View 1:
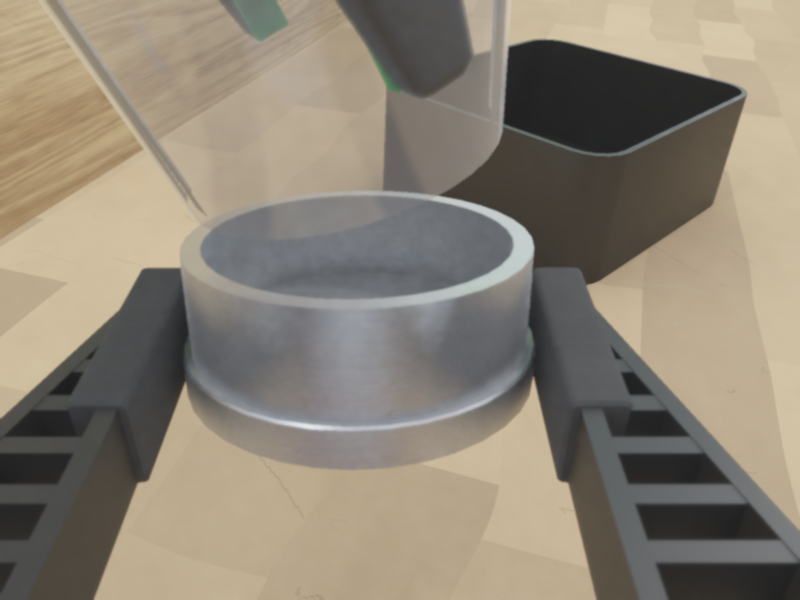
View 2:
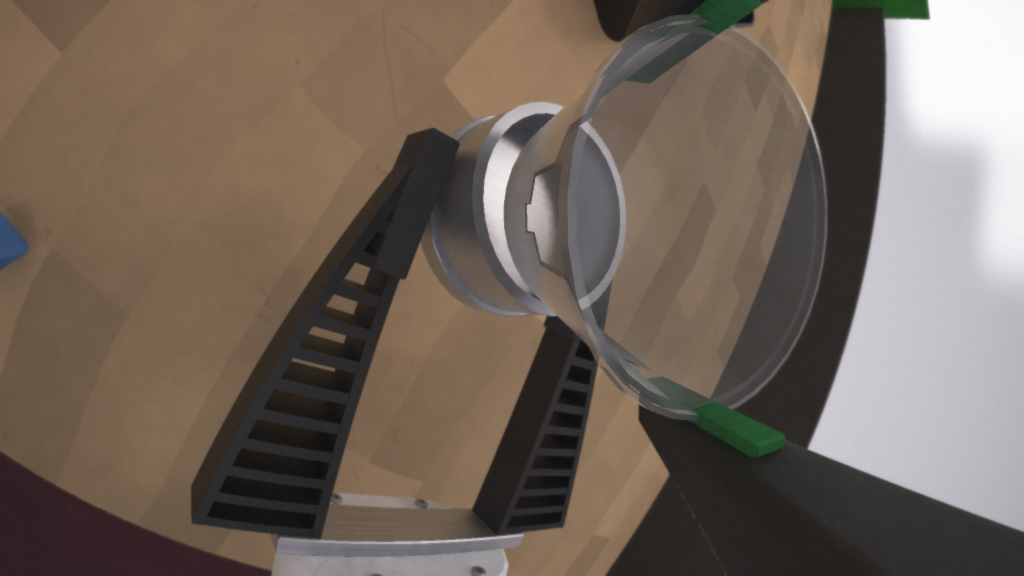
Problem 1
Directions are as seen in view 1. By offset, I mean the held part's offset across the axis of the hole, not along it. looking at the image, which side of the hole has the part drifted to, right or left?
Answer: left

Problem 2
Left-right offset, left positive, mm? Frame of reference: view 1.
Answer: 2.1 mm

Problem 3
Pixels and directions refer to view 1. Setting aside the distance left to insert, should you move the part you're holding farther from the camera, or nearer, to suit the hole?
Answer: Farther

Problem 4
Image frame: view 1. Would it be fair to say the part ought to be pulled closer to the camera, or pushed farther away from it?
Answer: pushed

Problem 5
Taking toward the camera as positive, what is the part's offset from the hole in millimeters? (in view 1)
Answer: 4.4 mm

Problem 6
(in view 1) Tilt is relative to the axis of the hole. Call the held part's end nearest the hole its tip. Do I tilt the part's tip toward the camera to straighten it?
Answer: Yes.

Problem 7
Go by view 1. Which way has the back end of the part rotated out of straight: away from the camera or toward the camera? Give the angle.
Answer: Toward the camera, 10°

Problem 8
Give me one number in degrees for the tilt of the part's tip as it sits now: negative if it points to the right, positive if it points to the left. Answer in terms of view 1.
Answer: -13°

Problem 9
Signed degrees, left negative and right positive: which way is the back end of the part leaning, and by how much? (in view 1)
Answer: -13°
